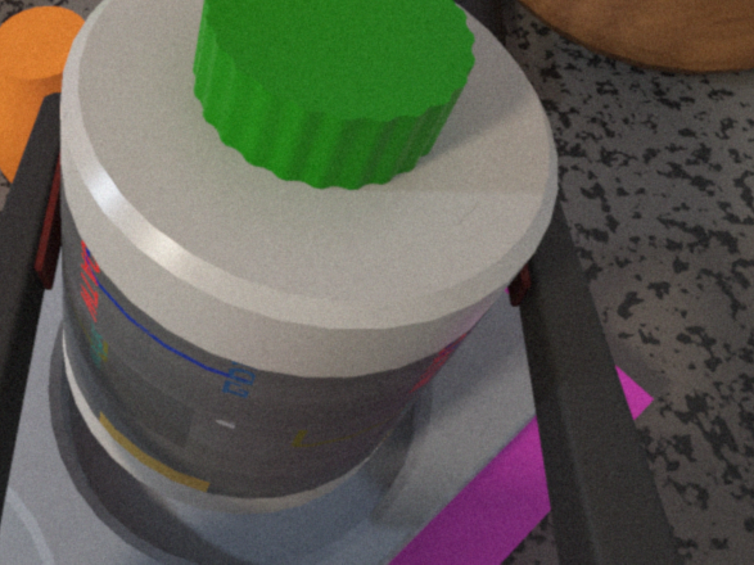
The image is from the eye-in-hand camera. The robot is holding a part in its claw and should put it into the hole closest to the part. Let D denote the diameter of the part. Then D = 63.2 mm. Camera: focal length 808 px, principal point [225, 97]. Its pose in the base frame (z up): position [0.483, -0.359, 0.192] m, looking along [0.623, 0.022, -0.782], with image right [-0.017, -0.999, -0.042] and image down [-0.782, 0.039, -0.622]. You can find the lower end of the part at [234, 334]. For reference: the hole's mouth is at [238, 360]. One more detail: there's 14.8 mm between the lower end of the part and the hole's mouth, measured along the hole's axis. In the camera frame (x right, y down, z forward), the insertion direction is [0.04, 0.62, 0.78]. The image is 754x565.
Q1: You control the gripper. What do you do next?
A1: Tilt the part's rear end 11° left and 3° towards the camera, pivoting on its leading end. Then push it straight in.
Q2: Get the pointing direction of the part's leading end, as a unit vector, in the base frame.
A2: [-0.06, 0.18, -0.98]
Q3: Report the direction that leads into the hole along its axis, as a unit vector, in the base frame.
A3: [0.00, 0.00, -1.00]
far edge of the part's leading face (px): [222, 203]
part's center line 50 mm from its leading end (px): [287, 175]
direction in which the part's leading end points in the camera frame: [-0.14, 0.67, 0.73]
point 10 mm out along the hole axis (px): [237, 341]
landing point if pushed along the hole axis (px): [237, 363]
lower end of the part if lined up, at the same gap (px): [236, 331]
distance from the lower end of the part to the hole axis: 1 mm
